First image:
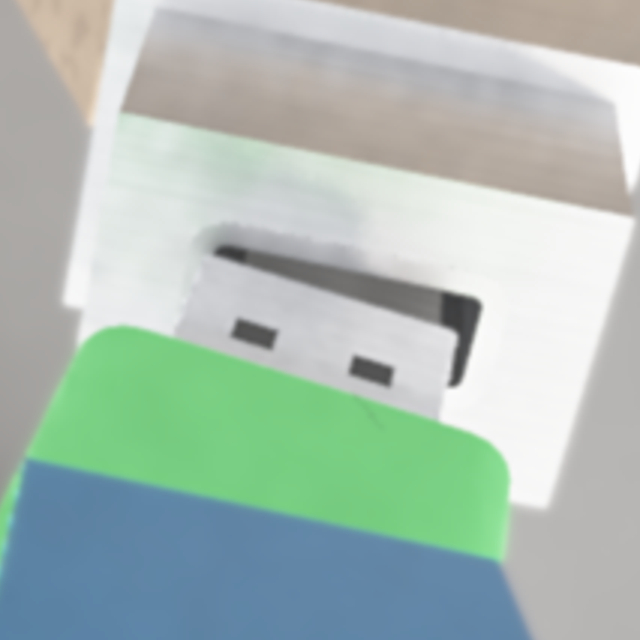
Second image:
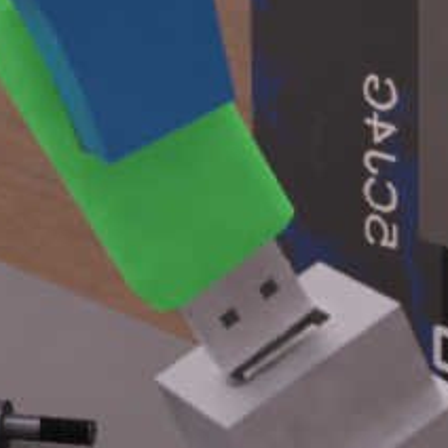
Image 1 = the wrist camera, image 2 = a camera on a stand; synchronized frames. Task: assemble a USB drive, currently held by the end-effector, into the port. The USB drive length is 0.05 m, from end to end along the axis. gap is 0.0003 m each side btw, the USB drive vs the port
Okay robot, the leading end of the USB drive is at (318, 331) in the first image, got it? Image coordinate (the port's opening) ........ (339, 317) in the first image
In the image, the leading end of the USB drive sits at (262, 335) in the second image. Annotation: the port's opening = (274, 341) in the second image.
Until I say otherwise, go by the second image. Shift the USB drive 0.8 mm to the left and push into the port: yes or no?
No. That move goes the wrong way. Tilt the USB drive's back end 4.5° to the right and 2.1° away from the viewer, pivoting on its leading end. Turn it 3.8° anticlockwise, as seen from its back end. Shift the USB drive 0.8 mm to the right. Then slide it straight in.
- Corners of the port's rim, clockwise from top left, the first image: (215, 241), (486, 297), (461, 391), (196, 336)
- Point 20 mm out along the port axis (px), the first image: (312, 574)
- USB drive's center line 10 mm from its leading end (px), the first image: (283, 447)
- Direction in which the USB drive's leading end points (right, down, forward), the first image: [0.18, -0.43, 0.88]
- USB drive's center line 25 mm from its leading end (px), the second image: (157, 159)
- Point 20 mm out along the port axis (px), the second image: (203, 193)
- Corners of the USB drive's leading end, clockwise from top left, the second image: (210, 360), (296, 295), (316, 309), (228, 376)
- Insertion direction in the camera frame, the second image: [0.42, 0.83, 0.35]
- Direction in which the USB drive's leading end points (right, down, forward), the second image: [0.49, 0.79, 0.38]
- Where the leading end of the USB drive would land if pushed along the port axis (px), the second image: (268, 346)
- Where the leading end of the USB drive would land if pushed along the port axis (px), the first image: (320, 314)
